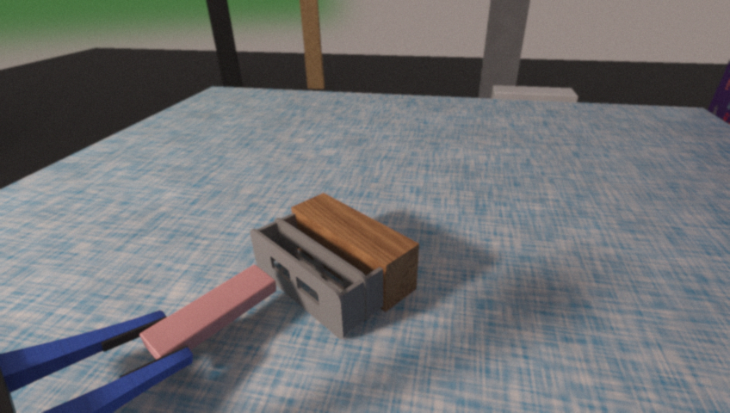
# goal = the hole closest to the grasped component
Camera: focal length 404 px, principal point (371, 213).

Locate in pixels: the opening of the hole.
(280, 269)
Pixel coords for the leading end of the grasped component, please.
(265, 277)
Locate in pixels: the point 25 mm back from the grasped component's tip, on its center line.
(234, 297)
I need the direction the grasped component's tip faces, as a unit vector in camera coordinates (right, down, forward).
[0.64, -0.42, 0.65]
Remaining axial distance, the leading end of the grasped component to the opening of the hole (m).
0.0120 m
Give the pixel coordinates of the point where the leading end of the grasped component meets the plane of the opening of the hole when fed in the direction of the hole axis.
(280, 269)
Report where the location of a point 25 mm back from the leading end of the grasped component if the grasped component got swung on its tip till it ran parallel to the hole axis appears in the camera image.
(232, 295)
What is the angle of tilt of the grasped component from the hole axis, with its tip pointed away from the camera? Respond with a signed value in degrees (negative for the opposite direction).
4
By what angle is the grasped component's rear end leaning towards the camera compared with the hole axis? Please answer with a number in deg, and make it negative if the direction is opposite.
4
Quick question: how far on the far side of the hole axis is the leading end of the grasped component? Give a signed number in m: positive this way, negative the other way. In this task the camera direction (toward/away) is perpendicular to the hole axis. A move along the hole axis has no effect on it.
0.0001
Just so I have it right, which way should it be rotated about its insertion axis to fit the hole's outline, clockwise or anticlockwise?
Anticlockwise
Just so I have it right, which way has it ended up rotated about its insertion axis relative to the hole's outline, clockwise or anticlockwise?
Clockwise
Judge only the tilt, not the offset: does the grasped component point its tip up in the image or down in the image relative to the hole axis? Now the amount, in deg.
4° up
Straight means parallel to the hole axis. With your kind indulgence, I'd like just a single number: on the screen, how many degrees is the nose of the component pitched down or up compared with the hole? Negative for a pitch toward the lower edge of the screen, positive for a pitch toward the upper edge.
+4°
